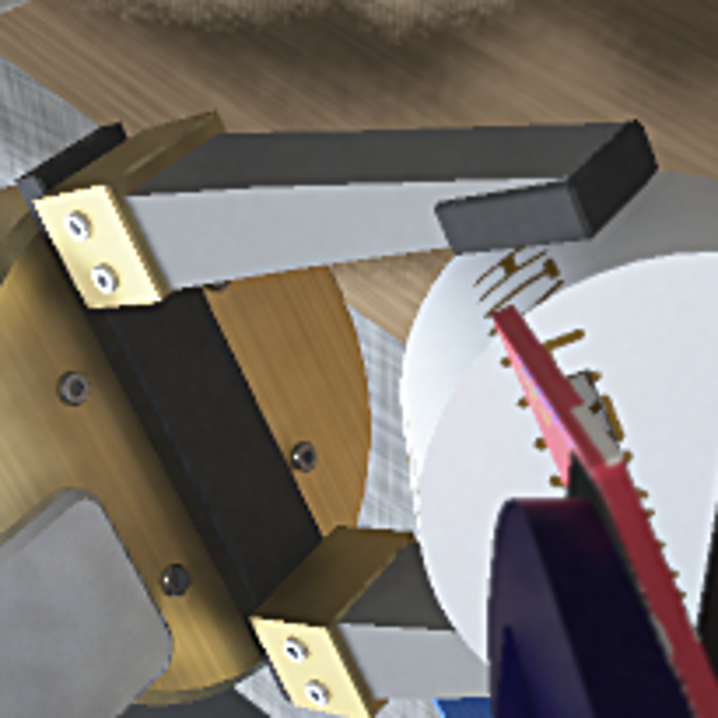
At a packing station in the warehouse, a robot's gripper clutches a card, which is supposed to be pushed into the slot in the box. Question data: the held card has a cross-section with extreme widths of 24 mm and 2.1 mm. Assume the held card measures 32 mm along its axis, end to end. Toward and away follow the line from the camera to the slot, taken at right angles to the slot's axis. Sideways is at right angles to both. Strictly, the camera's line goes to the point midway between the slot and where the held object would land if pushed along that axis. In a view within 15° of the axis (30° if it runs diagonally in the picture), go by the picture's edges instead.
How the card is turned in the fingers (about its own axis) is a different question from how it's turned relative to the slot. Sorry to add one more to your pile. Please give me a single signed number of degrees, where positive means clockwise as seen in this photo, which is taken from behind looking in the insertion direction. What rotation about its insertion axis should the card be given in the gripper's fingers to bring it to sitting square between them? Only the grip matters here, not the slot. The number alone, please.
25
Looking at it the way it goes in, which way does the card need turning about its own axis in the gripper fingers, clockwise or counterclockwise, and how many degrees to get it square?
25° clockwise
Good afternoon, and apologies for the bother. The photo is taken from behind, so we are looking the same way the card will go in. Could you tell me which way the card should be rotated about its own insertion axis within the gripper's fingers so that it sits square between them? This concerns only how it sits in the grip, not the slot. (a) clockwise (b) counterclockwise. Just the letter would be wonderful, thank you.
a
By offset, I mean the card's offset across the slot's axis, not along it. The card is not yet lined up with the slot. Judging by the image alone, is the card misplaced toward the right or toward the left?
Toward the left
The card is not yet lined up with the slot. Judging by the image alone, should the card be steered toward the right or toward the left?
Toward the right
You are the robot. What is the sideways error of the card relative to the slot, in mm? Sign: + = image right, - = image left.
-3.8 mm
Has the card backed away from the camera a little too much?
No
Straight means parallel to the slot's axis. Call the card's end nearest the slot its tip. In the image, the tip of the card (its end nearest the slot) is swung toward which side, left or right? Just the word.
left
